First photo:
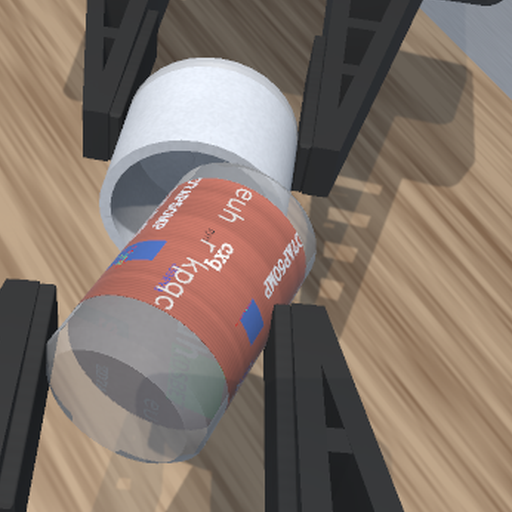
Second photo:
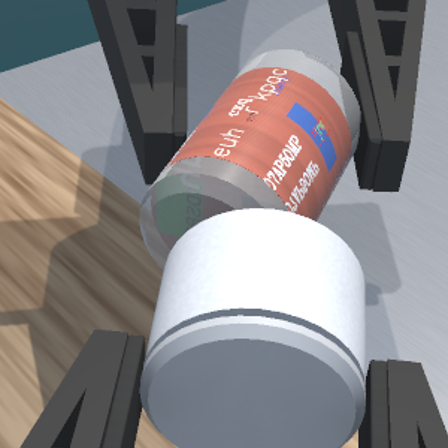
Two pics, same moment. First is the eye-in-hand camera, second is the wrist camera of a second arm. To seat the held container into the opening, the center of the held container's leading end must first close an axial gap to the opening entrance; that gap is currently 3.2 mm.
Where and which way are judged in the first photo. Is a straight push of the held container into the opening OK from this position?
Not yet. Tilt the held container's tail end 17° right, pivoting on its leading end. Move the held container 9 mm left and 4 mm away from the camera. Then guide it straight in.
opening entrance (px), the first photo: x=190, y=218
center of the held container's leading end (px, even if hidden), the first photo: x=246, y=223
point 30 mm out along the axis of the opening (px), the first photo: x=156, y=357
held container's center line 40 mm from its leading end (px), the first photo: x=122, y=399
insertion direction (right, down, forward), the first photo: [0.19, -0.77, 0.61]
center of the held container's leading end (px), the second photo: x=207, y=251
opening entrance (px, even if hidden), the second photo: x=263, y=290
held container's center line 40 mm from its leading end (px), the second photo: x=295, y=115
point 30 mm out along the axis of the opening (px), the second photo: x=275, y=172
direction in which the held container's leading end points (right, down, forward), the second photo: [-0.36, 0.71, -0.60]
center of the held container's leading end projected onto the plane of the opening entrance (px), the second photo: x=204, y=265
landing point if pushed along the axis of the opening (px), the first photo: x=249, y=210

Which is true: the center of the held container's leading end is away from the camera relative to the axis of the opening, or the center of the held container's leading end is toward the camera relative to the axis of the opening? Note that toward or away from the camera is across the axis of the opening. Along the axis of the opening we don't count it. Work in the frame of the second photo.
toward

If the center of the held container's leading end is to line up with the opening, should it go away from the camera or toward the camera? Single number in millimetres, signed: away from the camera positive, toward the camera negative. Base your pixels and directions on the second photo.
3
